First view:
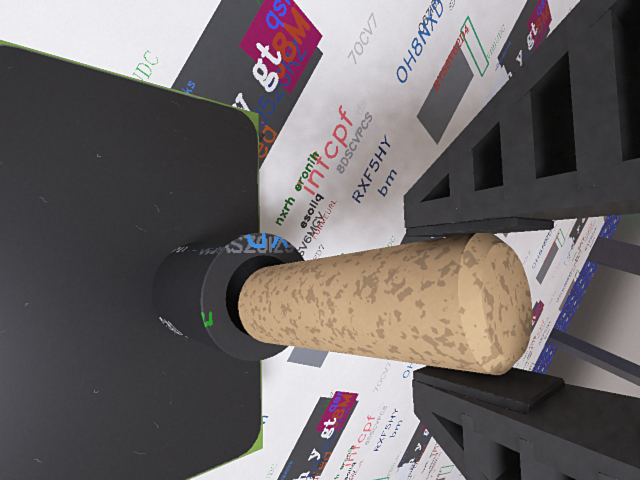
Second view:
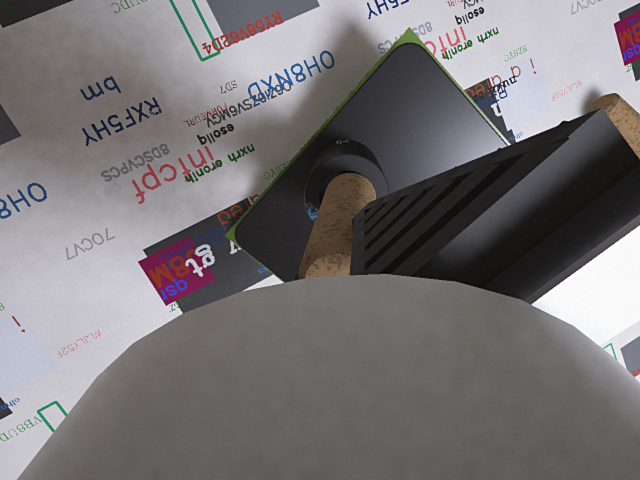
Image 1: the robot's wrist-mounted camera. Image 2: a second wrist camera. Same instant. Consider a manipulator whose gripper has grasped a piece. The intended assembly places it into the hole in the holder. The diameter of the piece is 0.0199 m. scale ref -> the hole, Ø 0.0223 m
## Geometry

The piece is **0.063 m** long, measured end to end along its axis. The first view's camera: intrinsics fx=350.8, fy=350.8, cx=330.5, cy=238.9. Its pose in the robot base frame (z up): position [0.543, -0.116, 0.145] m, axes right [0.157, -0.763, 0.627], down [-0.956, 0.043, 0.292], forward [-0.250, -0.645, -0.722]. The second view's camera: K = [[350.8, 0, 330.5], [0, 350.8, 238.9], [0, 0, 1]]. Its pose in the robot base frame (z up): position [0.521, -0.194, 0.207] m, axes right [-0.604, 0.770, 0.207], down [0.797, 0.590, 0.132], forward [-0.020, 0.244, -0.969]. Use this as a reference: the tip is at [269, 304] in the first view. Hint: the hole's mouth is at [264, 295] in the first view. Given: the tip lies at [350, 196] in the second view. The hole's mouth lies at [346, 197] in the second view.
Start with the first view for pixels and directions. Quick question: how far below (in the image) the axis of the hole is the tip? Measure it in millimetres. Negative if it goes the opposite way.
2
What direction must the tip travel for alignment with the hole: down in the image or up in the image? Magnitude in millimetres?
Up, 2 mm
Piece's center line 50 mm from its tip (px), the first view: [430, 301]
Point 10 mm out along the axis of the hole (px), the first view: [284, 298]
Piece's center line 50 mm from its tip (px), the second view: [341, 257]
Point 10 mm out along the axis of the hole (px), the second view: [346, 205]
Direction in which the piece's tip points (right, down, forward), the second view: [0.10, -0.44, 0.89]
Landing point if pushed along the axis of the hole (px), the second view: [350, 194]
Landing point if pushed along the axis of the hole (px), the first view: [263, 303]
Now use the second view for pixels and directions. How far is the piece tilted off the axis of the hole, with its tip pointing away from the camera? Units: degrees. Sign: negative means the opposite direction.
-3
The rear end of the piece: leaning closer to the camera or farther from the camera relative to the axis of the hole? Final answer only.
Farther
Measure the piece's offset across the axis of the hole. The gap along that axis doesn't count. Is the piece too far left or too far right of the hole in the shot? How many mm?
Right, 2 mm
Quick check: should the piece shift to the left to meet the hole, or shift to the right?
It should shift to the left.
